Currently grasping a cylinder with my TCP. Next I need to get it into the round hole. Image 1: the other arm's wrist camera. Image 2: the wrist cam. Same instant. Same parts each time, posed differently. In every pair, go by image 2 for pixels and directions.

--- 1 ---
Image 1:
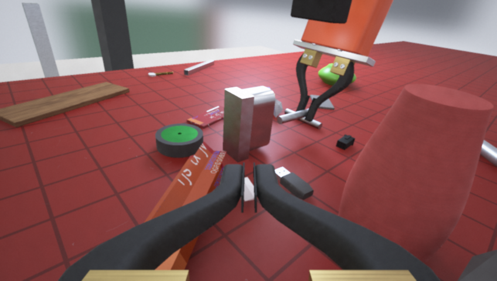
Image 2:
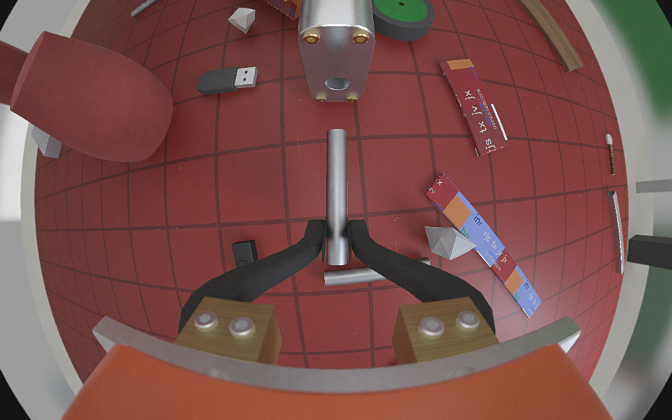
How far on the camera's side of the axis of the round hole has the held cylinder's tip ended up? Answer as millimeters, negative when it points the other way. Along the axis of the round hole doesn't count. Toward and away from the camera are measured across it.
0.3
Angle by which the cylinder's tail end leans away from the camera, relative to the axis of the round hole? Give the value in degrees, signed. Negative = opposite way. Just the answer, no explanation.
0
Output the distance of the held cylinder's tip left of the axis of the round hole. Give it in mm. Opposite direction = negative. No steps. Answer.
0.5
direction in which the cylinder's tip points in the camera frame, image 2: [0.00, -1.00, 0.02]

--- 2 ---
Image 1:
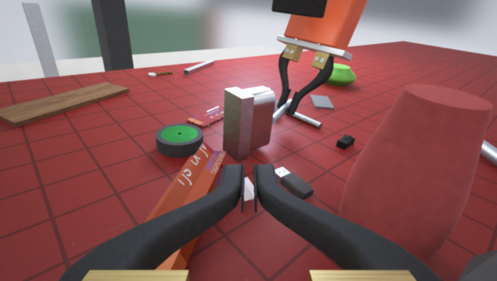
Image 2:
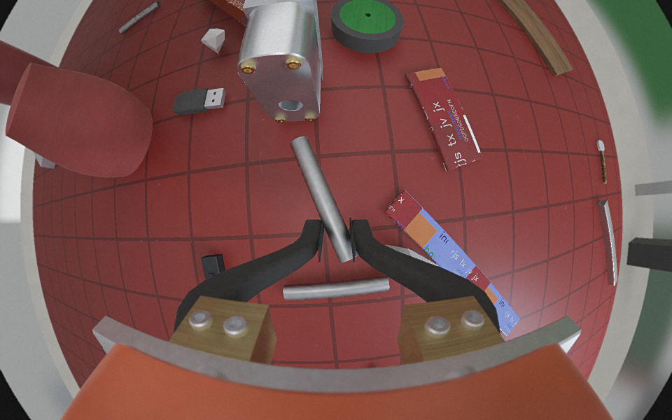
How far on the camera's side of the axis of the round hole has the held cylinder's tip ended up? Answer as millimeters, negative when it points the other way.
-0.1
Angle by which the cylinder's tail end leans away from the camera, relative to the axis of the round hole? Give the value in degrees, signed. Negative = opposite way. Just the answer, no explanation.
-10
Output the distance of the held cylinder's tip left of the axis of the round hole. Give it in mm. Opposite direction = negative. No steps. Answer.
-4.6
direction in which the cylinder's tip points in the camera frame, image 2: [-0.40, -0.91, 0.13]

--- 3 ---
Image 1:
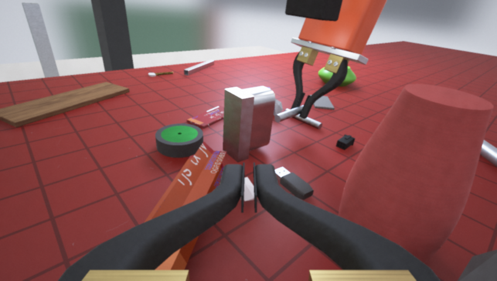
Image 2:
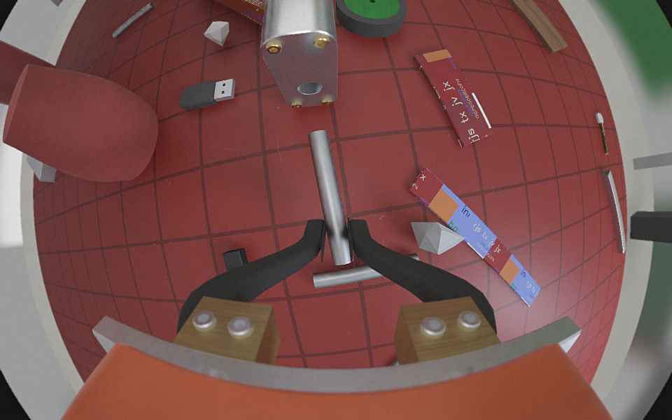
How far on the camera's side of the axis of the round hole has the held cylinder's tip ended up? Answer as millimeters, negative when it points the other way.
1.5
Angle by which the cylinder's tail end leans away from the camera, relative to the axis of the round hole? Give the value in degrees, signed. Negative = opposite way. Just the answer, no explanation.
-1
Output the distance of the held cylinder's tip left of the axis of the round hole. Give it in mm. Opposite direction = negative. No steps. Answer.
-2.3
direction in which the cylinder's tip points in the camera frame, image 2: [-0.20, -0.98, 0.02]
